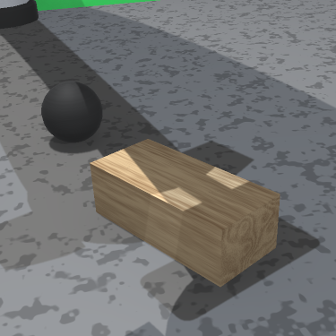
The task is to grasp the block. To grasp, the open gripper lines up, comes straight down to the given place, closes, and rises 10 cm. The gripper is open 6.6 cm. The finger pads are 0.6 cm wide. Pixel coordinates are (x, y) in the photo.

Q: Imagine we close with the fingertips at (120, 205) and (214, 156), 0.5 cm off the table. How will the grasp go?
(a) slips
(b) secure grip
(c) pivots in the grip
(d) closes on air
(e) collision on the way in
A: e
